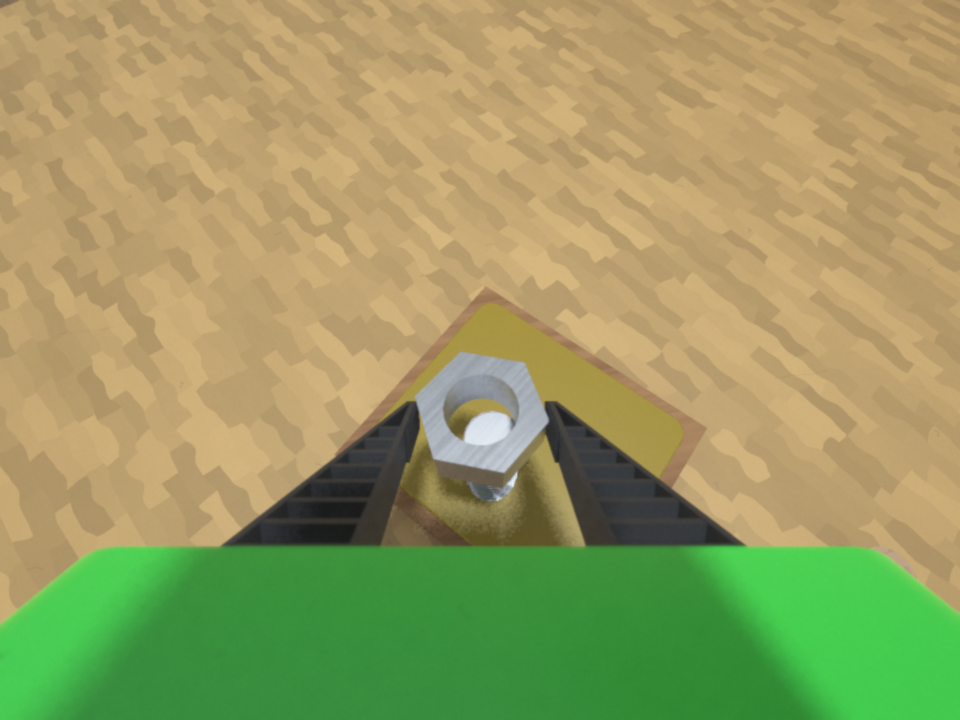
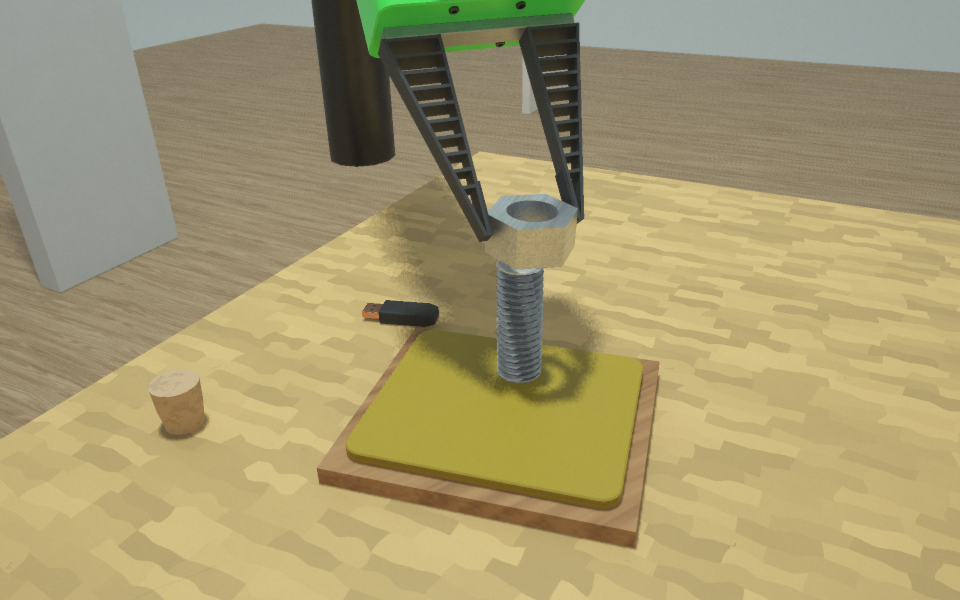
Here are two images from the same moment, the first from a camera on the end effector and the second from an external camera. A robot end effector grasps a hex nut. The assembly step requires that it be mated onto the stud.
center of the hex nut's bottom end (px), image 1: (482, 430)
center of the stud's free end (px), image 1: (493, 440)
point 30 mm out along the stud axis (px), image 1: (496, 413)
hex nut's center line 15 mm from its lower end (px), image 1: (481, 414)
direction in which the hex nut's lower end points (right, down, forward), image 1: [0.02, 0.47, 0.88]
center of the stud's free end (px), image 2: (520, 261)
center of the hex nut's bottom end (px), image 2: (530, 249)
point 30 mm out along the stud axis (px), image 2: (520, 204)
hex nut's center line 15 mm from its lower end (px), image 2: (531, 221)
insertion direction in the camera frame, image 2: [0.02, 0.87, 0.49]
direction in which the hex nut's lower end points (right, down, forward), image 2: [-0.02, 0.85, 0.52]
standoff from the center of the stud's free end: 7 mm
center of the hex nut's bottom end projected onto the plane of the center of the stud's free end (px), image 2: (529, 261)
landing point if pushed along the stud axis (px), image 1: (482, 435)
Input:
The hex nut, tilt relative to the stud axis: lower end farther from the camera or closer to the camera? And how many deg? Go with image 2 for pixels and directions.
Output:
2° farther
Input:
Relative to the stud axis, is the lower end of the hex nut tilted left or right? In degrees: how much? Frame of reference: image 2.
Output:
2° left
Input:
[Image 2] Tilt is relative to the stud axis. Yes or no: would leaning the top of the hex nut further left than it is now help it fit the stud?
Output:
yes
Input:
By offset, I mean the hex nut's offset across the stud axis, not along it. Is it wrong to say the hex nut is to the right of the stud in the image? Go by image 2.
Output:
No
